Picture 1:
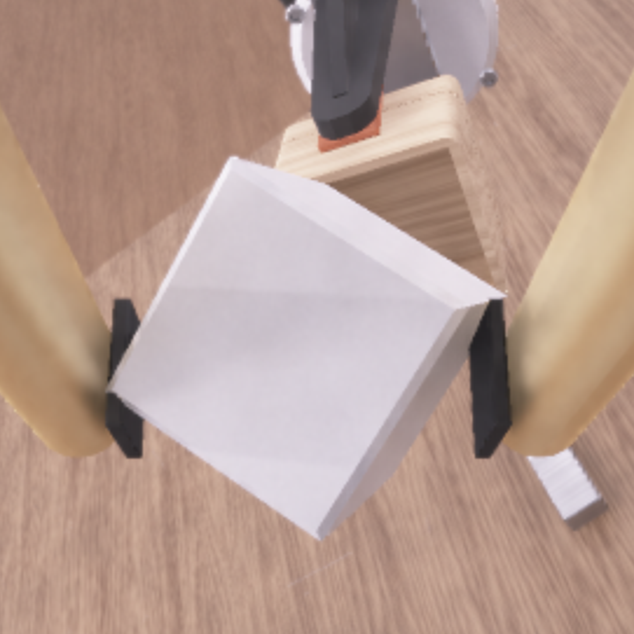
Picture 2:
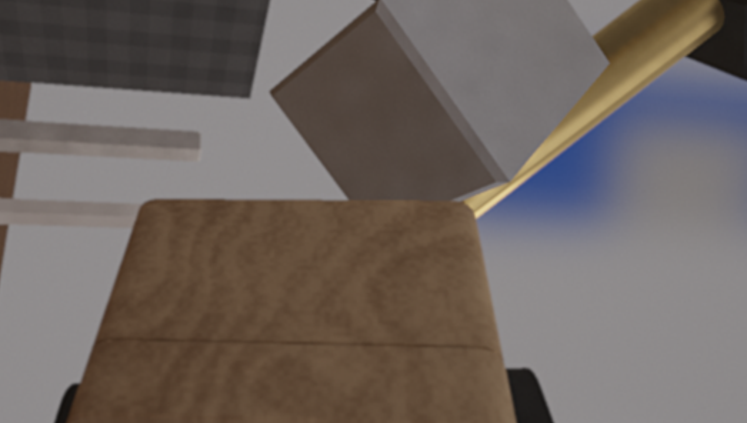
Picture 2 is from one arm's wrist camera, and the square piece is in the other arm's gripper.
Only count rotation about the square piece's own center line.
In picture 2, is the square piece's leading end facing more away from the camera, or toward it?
toward
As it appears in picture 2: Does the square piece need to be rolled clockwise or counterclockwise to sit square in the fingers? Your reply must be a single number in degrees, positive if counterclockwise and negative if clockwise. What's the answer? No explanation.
-31.2
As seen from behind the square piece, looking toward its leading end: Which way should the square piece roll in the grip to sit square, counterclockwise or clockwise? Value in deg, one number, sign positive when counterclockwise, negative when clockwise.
+31.2
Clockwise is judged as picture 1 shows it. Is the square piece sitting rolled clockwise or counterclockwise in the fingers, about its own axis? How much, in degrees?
clockwise, 31.2°
